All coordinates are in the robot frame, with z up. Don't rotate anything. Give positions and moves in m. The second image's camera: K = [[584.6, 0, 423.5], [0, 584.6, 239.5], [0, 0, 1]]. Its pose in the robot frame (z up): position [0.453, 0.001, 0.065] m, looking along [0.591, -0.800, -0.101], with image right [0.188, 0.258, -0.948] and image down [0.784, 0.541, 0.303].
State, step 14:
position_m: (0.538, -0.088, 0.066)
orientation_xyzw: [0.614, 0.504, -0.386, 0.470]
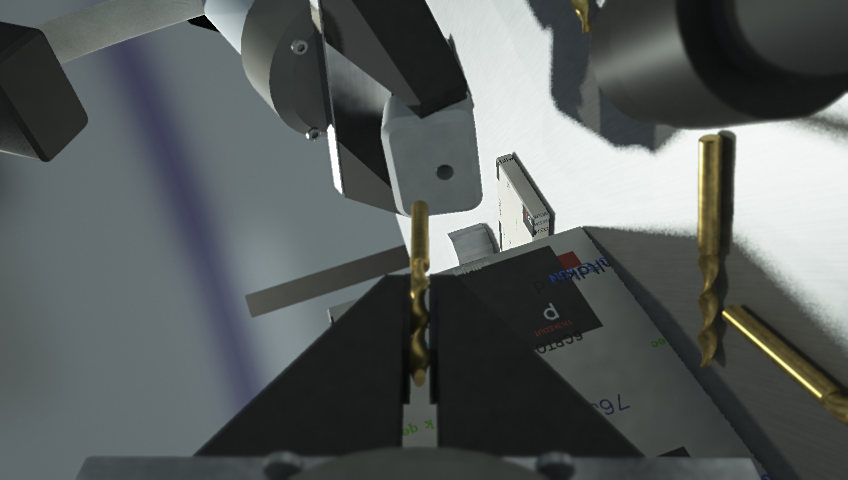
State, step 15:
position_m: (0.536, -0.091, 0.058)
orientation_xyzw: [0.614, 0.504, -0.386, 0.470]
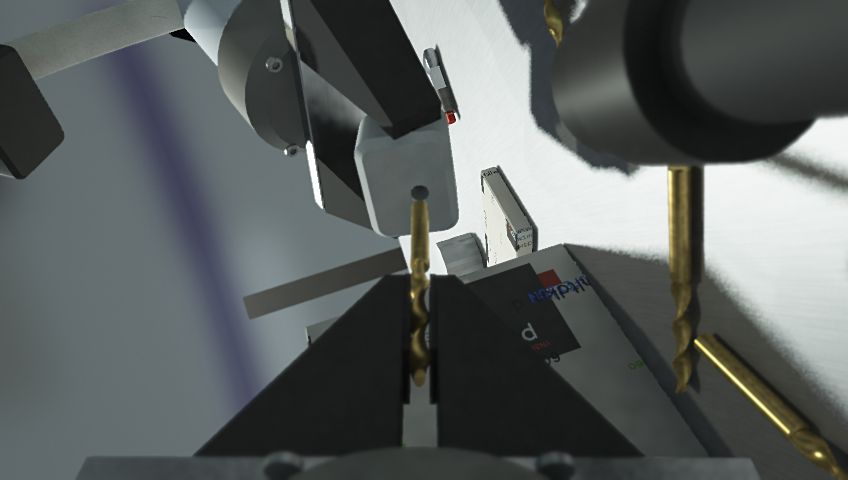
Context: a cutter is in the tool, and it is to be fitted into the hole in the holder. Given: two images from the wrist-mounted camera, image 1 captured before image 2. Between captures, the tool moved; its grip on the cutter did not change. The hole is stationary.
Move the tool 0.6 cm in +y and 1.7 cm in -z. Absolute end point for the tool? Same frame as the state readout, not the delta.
(0.536, -0.085, 0.041)
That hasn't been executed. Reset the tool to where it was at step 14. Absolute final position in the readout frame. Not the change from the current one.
(0.538, -0.088, 0.066)
